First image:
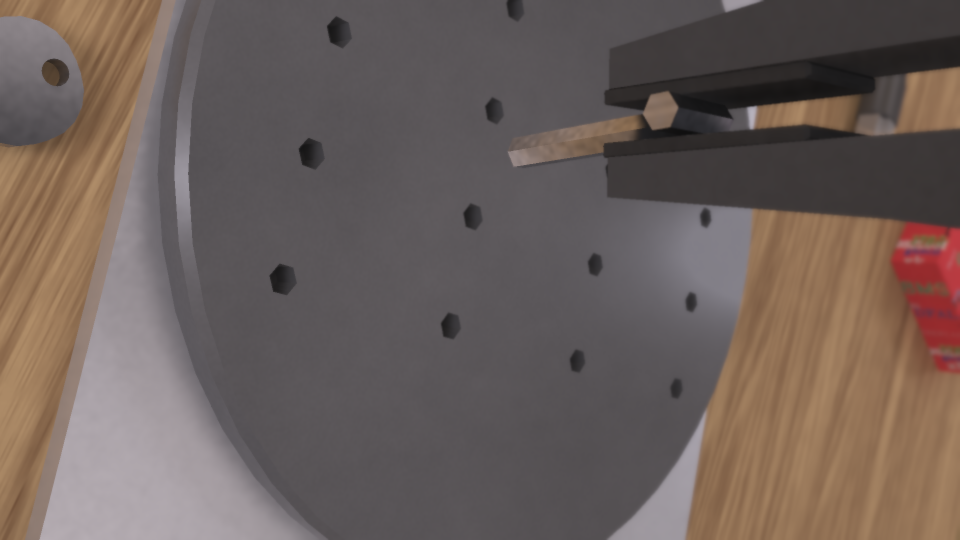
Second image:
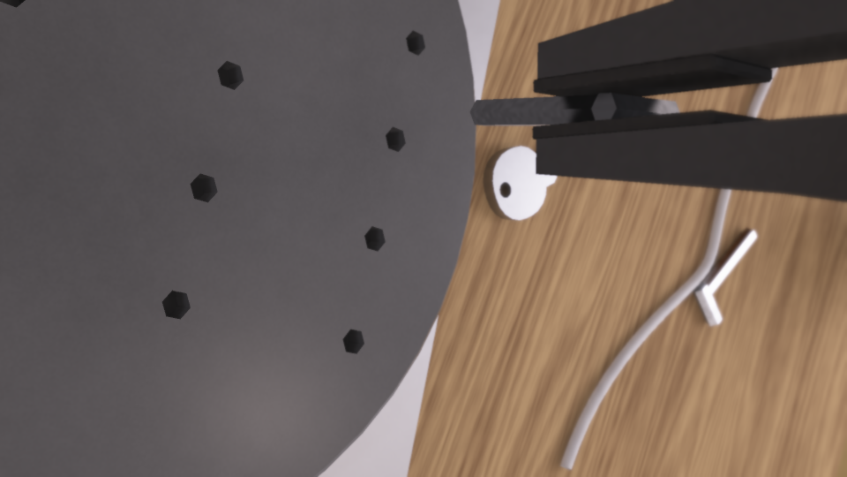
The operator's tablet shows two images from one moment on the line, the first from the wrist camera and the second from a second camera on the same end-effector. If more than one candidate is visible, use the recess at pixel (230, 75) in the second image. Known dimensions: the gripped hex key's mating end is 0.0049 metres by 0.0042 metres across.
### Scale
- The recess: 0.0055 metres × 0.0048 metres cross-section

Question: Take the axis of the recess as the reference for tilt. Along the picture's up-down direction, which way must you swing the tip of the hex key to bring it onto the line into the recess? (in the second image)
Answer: Downward
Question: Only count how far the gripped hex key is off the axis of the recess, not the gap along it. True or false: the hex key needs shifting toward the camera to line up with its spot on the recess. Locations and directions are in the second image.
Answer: True
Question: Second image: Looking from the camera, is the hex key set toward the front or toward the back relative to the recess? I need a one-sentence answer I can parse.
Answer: It is set toward the back.
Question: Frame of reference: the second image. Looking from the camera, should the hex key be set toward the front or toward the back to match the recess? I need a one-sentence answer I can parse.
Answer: It should be set toward the front.
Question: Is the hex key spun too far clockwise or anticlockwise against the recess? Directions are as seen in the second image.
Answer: anticlockwise
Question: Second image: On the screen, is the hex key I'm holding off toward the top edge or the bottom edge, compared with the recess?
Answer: bottom
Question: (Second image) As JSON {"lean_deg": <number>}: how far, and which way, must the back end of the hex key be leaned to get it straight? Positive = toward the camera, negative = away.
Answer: {"lean_deg": -5}
